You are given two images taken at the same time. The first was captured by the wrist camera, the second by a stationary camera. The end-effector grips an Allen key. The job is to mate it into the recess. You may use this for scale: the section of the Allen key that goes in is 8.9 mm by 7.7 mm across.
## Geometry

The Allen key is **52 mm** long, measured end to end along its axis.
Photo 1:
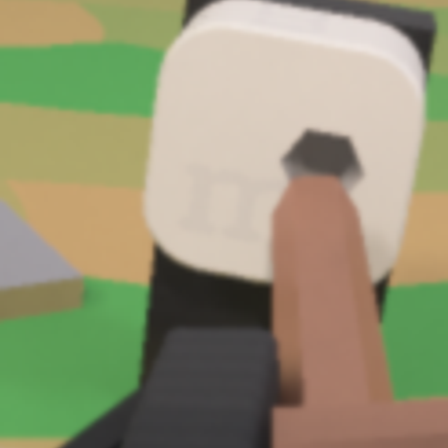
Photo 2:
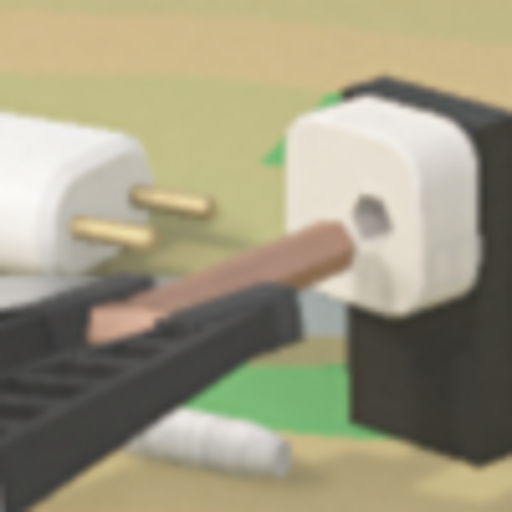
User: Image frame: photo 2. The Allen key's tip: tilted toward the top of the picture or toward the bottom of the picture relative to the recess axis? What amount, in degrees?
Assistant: Up, 3°
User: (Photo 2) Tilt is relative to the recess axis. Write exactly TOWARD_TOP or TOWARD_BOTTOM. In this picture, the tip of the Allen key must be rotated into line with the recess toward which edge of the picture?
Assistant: TOWARD_BOTTOM
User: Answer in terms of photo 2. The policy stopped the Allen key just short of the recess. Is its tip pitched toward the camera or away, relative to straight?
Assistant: Its tip is pitched away from the camera.
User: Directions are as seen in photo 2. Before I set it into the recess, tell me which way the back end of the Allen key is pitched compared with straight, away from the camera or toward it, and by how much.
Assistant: Toward the camera by 6°
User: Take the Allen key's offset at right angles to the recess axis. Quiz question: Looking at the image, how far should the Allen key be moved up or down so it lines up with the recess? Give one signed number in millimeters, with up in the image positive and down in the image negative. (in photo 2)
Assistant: +2 mm
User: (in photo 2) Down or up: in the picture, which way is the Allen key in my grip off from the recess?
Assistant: down
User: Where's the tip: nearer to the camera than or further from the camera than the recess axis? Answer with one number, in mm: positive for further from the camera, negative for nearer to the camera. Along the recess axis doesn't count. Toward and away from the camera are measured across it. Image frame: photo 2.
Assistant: 1
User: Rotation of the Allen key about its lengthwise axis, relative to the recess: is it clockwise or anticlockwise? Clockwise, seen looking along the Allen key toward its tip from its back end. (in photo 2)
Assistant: Anticlockwise
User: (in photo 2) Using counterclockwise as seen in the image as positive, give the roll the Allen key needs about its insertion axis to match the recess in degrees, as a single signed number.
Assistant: -11
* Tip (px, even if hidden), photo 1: (315, 209)
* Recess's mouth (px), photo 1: (322, 168)
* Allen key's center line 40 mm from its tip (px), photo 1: (335, 415)
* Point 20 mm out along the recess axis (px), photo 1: (306, 239)
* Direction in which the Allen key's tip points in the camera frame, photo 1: [-0.10, -0.20, 0.97]
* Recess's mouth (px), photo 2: (371, 220)
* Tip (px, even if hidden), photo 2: (337, 244)
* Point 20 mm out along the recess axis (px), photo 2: (277, 252)
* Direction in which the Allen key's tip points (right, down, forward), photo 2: [0.53, -0.31, 0.79]
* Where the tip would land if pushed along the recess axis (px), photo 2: (372, 232)
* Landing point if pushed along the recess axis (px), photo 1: (320, 184)
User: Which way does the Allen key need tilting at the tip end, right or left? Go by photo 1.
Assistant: Right
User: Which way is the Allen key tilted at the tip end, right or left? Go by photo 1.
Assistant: Left
